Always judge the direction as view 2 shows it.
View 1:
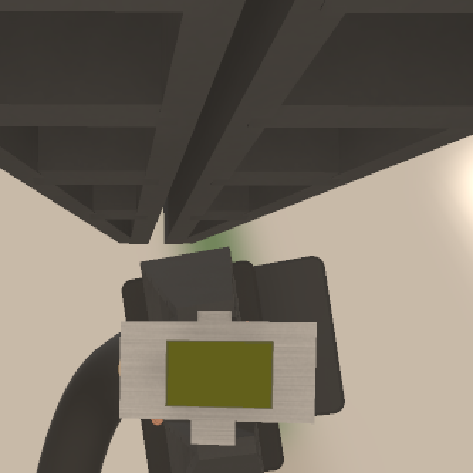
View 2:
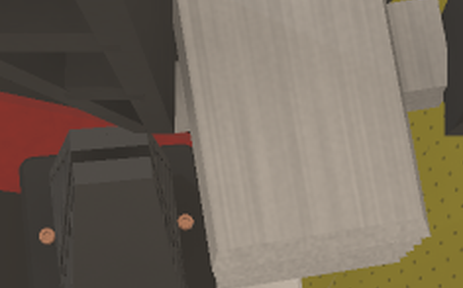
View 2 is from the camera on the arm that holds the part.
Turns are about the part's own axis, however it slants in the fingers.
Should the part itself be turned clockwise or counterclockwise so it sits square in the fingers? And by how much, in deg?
9.4° clockwise

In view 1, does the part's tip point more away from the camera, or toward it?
Toward
